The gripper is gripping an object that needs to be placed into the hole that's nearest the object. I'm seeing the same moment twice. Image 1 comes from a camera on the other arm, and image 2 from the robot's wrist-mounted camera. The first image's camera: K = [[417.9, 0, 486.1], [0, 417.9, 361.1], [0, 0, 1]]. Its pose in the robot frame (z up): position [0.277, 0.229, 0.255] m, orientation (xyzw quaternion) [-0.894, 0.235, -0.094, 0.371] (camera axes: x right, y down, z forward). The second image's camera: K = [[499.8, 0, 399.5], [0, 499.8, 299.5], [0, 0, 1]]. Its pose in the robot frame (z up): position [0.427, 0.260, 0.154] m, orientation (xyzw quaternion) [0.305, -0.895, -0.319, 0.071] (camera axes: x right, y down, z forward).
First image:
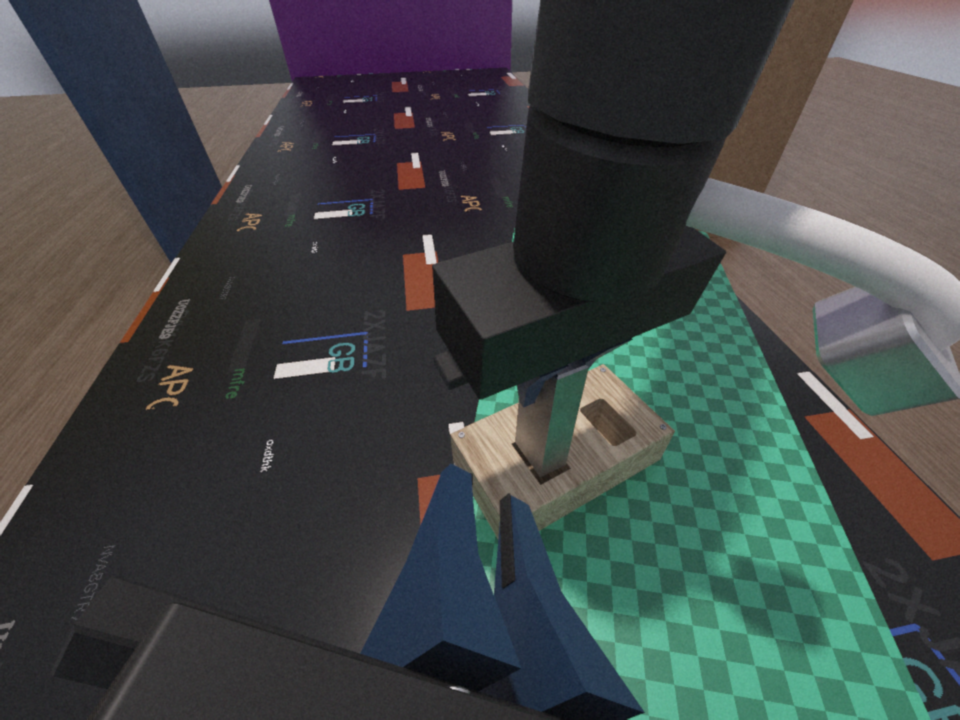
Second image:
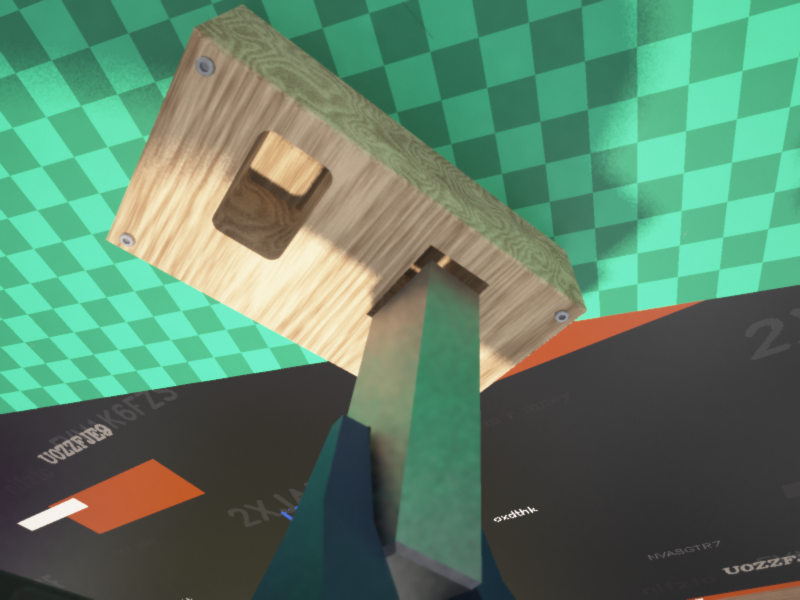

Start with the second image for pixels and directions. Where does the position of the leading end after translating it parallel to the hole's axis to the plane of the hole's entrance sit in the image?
[424, 301]
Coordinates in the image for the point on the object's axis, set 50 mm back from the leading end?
[406, 442]
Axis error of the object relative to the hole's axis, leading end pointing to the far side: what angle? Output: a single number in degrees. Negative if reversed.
0
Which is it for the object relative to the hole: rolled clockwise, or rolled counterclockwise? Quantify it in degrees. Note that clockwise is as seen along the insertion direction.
clockwise, 1 degree
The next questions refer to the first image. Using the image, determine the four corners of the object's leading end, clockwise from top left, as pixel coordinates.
[517, 443], [538, 434], [562, 465], [540, 476]
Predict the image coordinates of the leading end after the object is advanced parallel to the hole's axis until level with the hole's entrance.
[539, 454]
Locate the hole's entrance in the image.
[540, 455]
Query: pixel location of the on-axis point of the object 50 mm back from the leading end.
[548, 397]
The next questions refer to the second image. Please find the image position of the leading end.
[424, 303]
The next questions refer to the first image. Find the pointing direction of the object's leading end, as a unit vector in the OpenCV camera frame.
[-0.01, 0.74, 0.67]
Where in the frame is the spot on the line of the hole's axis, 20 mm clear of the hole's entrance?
[543, 436]
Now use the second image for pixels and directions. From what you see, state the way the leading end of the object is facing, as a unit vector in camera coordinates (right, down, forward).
[0.12, -0.61, 0.78]
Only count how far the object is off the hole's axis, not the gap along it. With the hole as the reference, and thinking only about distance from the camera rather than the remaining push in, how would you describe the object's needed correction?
Closer to the camera
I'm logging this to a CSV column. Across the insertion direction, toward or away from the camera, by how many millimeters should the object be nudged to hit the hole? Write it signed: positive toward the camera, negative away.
0.7
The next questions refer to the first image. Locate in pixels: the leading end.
[539, 454]
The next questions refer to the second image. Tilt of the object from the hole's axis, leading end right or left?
right
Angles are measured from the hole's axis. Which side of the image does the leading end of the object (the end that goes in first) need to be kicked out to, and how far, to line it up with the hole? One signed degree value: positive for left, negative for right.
3°
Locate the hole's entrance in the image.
[425, 300]
